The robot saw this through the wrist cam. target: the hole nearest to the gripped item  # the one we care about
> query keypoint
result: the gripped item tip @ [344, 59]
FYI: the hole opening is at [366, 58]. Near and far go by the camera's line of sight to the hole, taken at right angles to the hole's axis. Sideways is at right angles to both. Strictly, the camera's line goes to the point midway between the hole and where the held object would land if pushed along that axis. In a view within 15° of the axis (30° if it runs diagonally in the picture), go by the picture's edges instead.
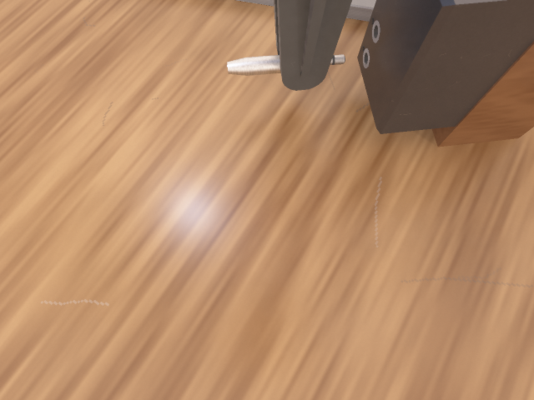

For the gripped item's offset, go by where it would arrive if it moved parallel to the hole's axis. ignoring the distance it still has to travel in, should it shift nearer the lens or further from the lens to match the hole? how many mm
nearer the lens, 2.8 mm

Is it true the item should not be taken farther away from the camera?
Yes
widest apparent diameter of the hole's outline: 12 px
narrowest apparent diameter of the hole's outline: 4 px
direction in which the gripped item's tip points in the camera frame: [0.99, -0.10, 0.06]
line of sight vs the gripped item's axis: 73 degrees
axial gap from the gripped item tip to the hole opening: 7.6 mm
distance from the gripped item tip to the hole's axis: 2.8 mm
